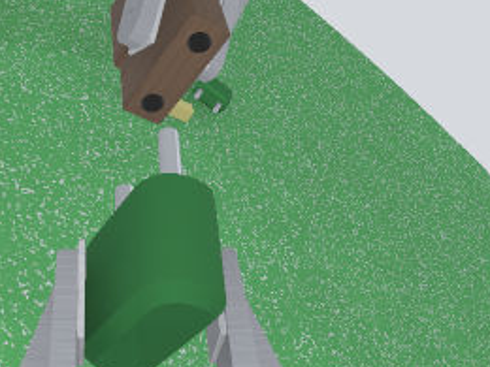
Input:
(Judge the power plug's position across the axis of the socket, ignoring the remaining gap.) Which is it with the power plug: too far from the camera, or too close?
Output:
Too far from the camera, 11.3 mm.
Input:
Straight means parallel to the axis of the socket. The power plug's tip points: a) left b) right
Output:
b
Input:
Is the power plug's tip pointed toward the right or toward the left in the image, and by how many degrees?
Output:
Toward the right, 2°
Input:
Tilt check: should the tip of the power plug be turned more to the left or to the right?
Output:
left
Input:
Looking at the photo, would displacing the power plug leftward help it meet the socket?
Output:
No
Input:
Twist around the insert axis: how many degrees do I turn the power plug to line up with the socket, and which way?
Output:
3°, clockwise
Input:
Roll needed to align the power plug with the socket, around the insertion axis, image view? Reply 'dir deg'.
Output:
cw 3
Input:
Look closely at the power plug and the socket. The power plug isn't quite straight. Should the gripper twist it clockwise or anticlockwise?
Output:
clockwise
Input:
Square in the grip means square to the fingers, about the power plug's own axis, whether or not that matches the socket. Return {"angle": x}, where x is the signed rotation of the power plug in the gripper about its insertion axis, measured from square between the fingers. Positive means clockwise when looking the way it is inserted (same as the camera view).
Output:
{"angle": 26}
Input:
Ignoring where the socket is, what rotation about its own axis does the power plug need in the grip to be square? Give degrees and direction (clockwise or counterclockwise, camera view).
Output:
26° counterclockwise
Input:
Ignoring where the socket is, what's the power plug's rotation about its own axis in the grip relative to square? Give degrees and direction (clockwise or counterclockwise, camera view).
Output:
26° clockwise
